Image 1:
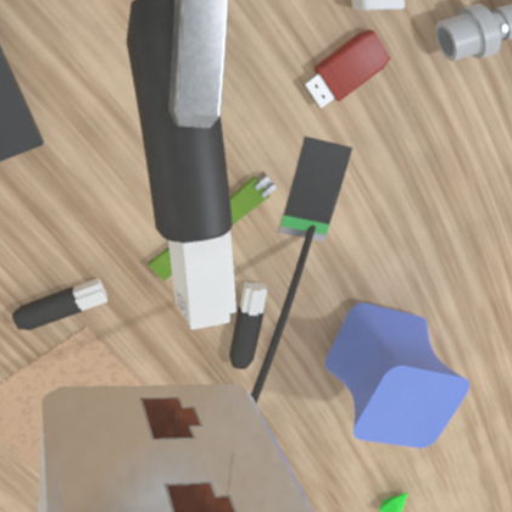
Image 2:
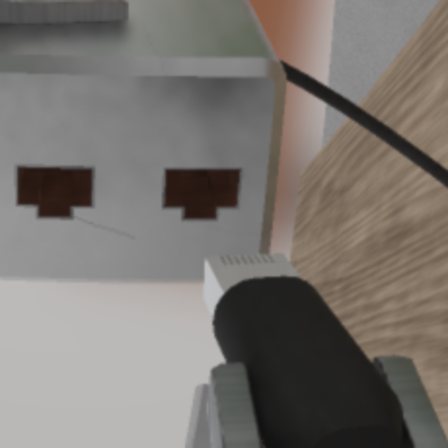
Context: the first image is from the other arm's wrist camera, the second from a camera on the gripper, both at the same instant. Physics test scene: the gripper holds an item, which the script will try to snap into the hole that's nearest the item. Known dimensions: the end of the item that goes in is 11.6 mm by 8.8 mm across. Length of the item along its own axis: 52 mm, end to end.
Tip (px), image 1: x=201, y=313
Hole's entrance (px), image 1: x=166, y=417
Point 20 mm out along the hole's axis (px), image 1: x=181, y=317
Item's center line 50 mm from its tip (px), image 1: x=161, y=11
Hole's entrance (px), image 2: x=201, y=188
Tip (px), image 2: x=242, y=275
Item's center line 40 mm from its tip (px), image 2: x=319, y=404
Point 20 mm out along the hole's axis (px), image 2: x=215, y=253
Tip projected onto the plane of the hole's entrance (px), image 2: x=228, y=214
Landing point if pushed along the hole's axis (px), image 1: x=186, y=402

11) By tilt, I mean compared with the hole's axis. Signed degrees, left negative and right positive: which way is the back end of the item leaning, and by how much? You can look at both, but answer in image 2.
+7°

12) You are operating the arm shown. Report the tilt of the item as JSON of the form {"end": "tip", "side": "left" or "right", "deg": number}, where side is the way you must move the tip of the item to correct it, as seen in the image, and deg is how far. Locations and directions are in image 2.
{"end": "tip", "side": "right", "deg": 7}

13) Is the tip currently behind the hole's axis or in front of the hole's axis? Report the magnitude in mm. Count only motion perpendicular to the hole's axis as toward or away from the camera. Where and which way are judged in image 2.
Behind, 5.9 mm

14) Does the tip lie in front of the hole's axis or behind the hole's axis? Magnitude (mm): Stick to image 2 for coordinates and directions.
Behind, 5.9 mm

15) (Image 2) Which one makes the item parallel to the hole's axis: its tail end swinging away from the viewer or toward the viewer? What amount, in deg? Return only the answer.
Away, 10 degrees

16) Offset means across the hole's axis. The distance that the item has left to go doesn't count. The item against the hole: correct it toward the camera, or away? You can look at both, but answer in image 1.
toward the camera

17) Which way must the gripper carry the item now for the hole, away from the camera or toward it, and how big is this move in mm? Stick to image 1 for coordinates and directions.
Toward the camera, 5.9 mm.
